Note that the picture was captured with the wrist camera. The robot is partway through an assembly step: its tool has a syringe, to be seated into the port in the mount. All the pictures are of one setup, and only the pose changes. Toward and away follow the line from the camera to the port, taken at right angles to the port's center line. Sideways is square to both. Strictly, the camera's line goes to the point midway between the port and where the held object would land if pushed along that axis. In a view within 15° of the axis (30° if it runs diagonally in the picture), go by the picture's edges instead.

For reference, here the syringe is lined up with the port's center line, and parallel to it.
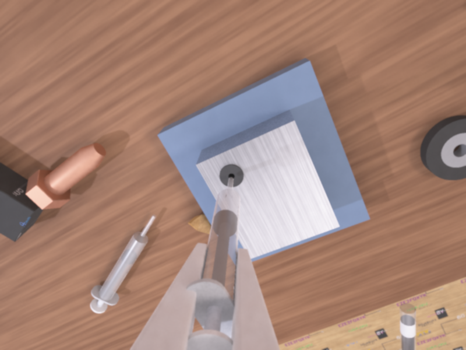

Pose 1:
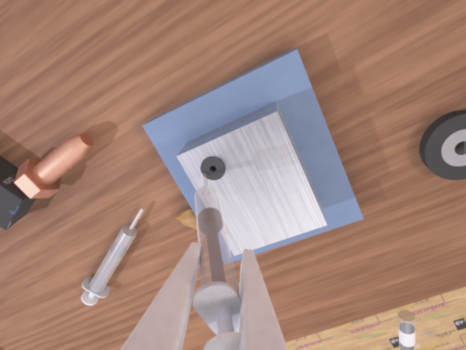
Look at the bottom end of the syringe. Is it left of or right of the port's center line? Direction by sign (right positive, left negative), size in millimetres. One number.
-3.5
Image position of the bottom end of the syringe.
[203, 175]
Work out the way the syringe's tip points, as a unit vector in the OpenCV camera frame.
[-0.14, -0.44, 0.89]
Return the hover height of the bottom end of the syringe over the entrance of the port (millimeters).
1.0
